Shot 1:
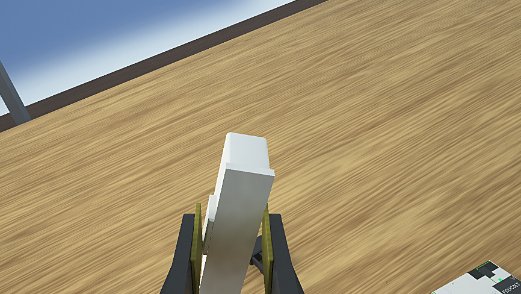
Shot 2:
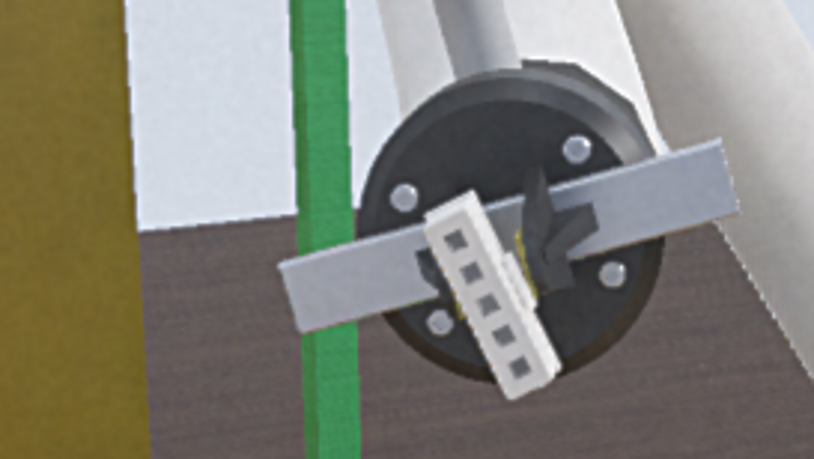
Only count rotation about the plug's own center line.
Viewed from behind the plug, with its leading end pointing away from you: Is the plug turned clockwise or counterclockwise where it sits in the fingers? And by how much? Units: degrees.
clockwise, 10.6°
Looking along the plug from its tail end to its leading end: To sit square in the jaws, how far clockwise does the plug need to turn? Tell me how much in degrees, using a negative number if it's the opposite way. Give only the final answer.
-10.6
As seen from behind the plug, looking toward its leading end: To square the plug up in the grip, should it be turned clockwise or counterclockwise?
counterclockwise
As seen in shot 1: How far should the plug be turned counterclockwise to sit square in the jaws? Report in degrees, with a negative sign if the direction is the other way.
10.6
